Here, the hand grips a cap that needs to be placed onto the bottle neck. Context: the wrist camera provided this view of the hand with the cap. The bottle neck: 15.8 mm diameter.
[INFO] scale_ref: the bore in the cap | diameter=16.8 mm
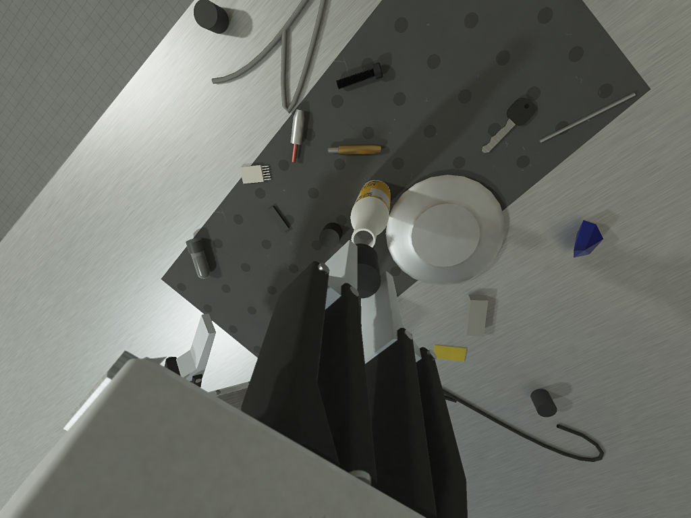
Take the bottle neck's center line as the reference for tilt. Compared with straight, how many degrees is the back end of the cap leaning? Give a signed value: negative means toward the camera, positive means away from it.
+5°
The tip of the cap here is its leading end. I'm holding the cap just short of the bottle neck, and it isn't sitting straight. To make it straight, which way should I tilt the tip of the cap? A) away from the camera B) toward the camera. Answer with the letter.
A
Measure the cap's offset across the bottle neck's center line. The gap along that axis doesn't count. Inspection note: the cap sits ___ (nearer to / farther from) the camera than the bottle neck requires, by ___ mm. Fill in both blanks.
Nearer to, 1.5 mm
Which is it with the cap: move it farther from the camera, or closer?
Move it farther from the camera, 1.5 mm.
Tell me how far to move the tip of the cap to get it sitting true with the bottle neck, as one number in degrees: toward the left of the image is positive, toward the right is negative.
-7°
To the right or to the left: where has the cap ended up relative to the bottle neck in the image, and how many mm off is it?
To the right, 1.0 mm
